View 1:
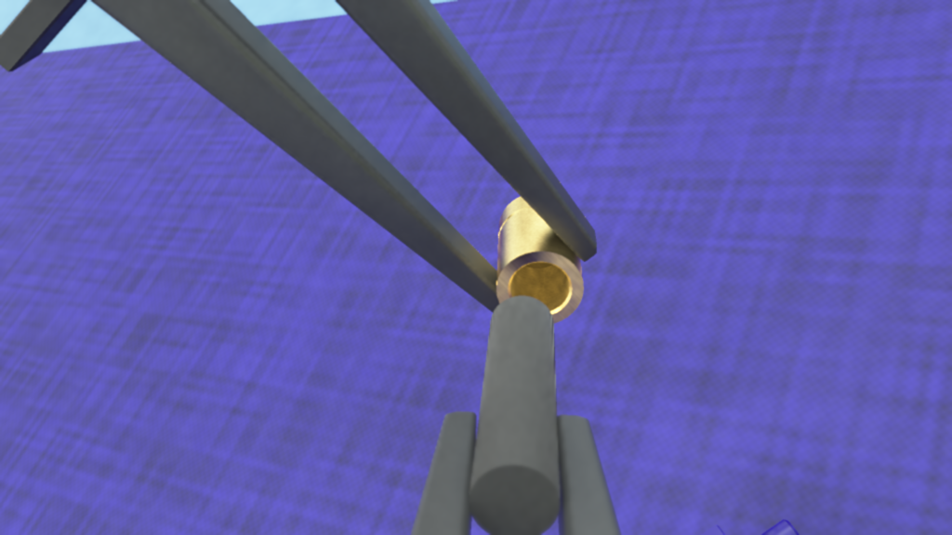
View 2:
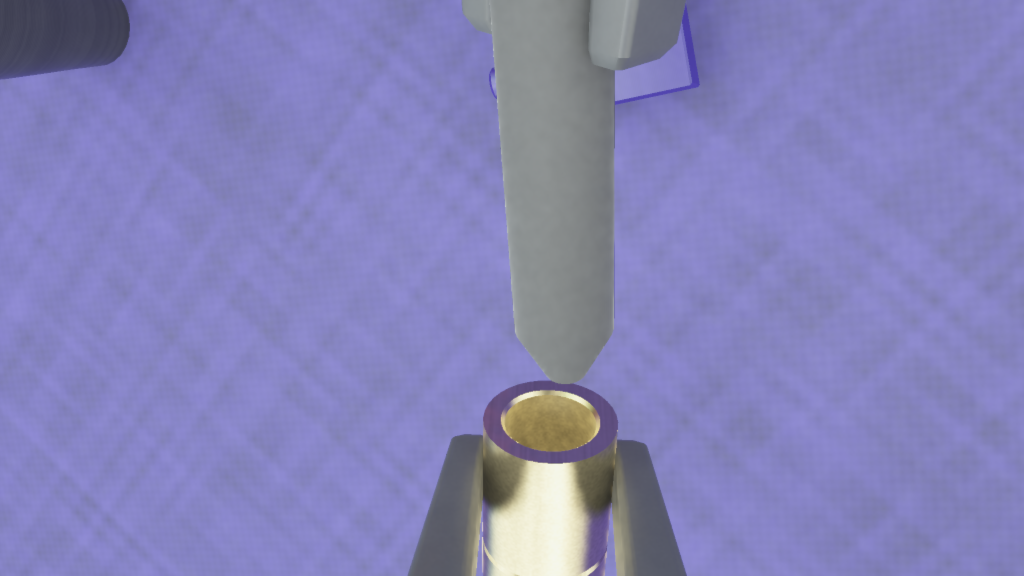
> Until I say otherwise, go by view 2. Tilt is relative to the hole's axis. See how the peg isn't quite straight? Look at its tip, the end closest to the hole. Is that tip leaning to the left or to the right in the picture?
Right

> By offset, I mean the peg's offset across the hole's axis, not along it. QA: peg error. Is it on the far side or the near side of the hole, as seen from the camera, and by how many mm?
Near side, 4 mm

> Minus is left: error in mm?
2 mm

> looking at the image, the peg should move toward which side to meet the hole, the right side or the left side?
the left side

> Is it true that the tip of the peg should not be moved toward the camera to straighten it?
No
